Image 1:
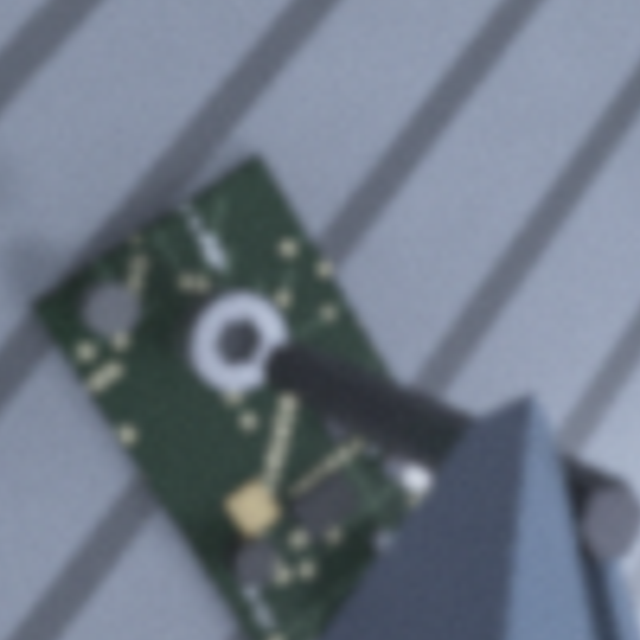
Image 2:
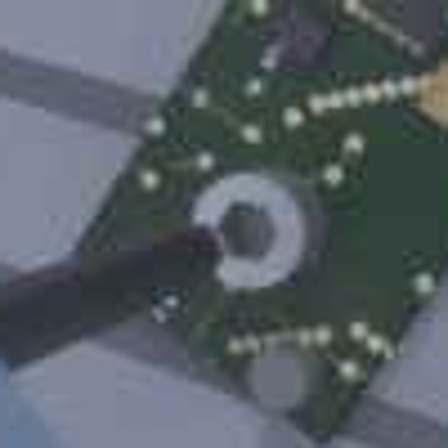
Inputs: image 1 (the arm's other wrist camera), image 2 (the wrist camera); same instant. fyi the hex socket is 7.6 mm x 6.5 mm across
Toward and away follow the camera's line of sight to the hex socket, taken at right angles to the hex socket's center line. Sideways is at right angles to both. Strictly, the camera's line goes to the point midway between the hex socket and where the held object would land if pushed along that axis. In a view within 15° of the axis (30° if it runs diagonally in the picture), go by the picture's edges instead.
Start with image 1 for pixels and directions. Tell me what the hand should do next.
It's lined up and straight, so guide it straight in.
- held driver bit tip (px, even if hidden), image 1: (284, 364)
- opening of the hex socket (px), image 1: (239, 342)
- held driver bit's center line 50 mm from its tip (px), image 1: (449, 443)
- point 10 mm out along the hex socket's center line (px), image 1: (261, 353)
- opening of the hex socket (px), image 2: (247, 231)
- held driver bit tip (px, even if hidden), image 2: (193, 251)
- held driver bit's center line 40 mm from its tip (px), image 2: (37, 313)
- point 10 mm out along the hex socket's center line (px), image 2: (219, 242)
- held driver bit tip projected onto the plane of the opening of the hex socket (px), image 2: (247, 230)
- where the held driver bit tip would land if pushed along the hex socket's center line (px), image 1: (240, 342)
